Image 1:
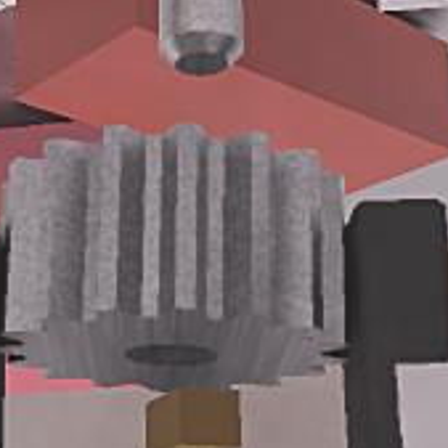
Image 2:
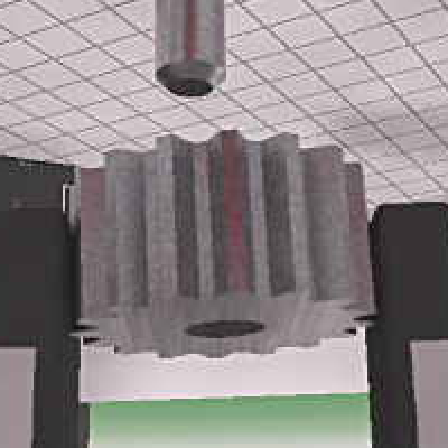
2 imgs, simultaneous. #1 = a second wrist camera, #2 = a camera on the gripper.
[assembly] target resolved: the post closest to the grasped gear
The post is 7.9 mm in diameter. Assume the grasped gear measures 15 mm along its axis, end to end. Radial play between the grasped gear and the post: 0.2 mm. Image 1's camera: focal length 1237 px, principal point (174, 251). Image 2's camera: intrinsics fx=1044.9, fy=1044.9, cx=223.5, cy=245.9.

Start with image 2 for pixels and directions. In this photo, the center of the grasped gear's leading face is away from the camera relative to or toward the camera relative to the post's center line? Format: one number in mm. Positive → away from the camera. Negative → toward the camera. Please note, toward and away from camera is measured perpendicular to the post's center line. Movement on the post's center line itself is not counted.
-1.4

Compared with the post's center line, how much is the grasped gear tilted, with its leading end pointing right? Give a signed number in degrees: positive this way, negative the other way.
-2

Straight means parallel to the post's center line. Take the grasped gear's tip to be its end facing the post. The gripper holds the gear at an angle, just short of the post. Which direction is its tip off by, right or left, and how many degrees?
Left, 2 degrees
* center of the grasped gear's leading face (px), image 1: (174, 192)
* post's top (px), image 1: (201, 64)
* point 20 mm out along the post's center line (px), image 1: (207, 269)
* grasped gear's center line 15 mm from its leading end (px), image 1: (171, 353)
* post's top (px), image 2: (190, 88)
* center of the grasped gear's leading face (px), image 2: (217, 187)
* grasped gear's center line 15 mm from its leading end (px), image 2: (224, 327)
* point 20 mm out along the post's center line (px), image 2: (192, 263)
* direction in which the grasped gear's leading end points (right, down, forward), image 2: [-0.05, -0.96, 0.29]
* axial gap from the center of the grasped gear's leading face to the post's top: 12.2 mm
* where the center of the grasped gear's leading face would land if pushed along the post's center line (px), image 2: (215, 82)
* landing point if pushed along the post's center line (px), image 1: (171, 71)
